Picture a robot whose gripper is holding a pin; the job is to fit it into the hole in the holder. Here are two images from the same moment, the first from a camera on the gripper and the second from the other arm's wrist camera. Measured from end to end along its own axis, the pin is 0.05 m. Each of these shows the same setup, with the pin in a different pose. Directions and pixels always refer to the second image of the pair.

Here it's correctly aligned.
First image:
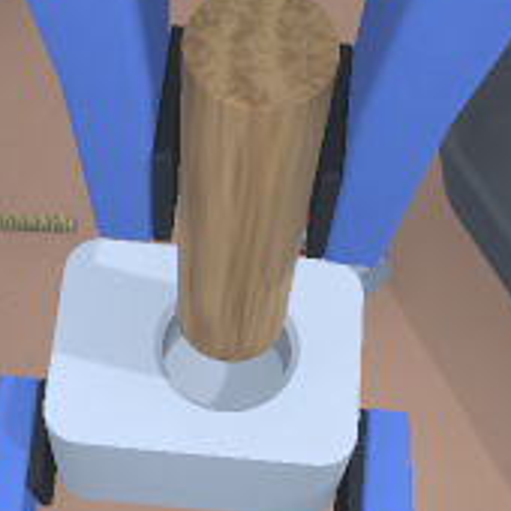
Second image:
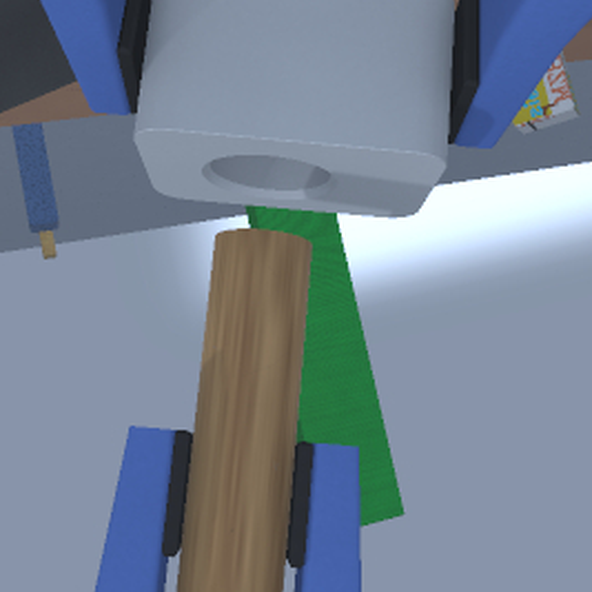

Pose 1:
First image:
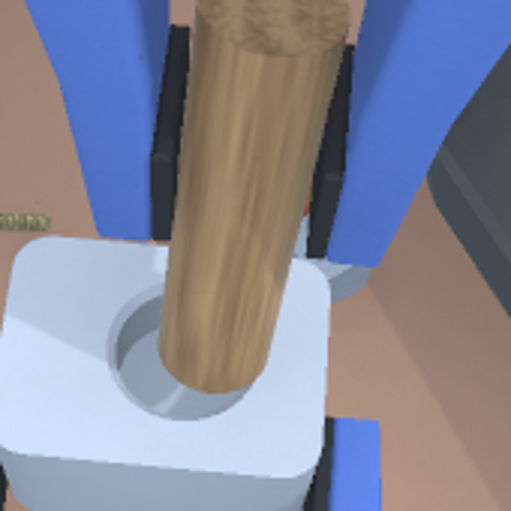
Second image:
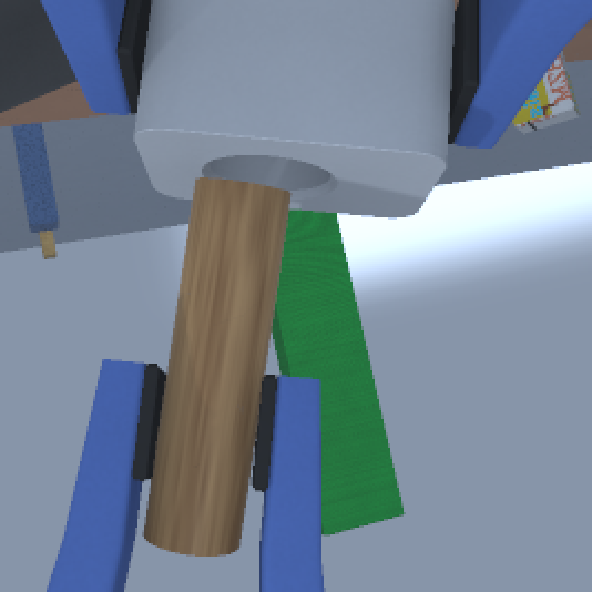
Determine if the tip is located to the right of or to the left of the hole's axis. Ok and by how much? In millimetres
3.5 mm left
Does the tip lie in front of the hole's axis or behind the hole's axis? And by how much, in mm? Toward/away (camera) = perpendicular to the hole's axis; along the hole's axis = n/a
0.1 mm in front
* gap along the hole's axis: 1.6 mm
